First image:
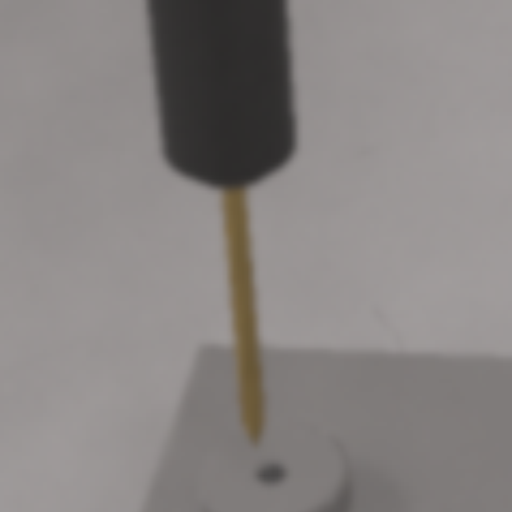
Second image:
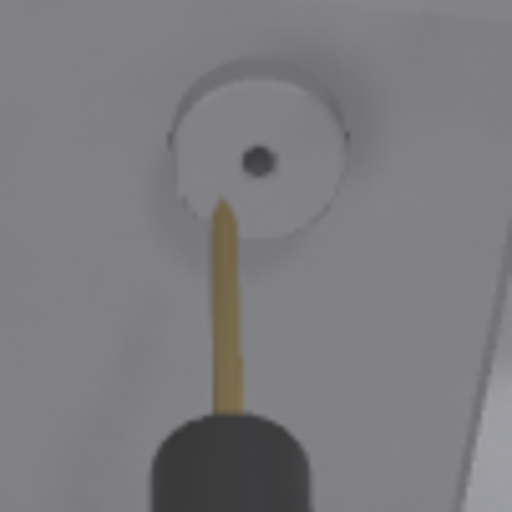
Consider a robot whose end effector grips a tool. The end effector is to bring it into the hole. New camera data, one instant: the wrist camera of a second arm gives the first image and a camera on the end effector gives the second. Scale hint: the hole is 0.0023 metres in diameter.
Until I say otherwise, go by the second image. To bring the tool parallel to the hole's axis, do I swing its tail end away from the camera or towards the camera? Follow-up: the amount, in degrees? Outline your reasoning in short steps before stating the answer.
If it were straight, the tool would be seen about 29° from end-on
It's seen about 33° from end-on
Its tail end leans 33 - 29 = 4° away from the camera, so its tip points towards the camera
So: towards, 4°

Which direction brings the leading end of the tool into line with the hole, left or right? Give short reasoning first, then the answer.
Tip at (222, 198), hole at (258, 164)
Gap along the axis ≈ 5.2 mm
Pushed straight in, it lands at (222, 160)
Its miss has a component of 35.9 px left
Scale that way ≈ 14.2 px/mm
Offset = 35.9 / 14.2 = 2.5 mm
So: right

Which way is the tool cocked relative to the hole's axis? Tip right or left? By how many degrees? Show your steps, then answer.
Tip at (222, 198)
20 mm back along its center line: (227, 379)
If it were straight, that would be at (220, 361)
The difference has a component of 6.8 px right
At about 15.82 px/mm, that's 6.8 / 15.82 = 0.4 mm
Its tail end leans asin(0.4 / 20) = 1° that way, so its tip points left
So: left, 1°
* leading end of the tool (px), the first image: (255, 446)
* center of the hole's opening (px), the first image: (272, 471)
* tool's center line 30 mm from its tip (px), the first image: (229, 139)
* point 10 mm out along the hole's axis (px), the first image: (255, 380)
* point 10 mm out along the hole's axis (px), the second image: (259, 239)
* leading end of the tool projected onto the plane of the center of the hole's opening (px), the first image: (264, 493)
